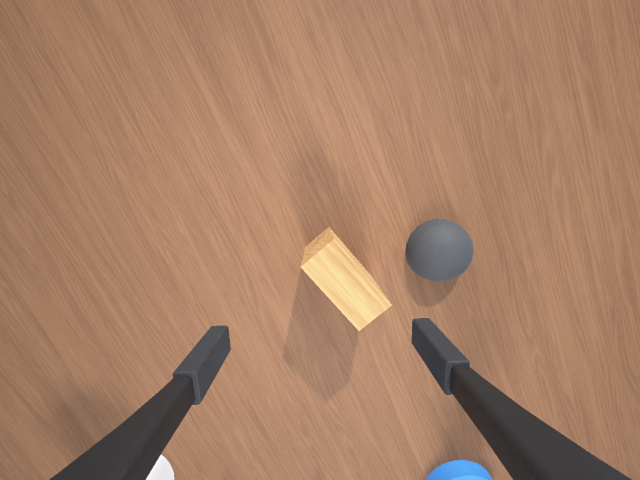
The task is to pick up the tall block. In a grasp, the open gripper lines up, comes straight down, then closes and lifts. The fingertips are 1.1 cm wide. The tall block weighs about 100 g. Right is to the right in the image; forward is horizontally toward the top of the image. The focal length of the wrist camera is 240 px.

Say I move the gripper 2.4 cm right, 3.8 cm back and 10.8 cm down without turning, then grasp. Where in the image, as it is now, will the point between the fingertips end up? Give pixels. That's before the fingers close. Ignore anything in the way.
(344, 307)

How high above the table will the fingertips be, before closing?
3.5 cm

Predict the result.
It slips out as the fingers close.

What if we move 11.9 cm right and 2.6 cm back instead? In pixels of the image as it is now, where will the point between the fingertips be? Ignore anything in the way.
(560, 380)

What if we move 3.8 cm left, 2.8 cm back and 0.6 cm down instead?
(248, 378)

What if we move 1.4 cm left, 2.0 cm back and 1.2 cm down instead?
(293, 355)

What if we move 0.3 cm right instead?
(327, 334)

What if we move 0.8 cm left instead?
(303, 334)

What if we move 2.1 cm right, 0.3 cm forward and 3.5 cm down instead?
(354, 298)

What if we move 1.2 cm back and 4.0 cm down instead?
(319, 317)

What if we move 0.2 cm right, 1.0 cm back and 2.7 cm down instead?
(324, 324)
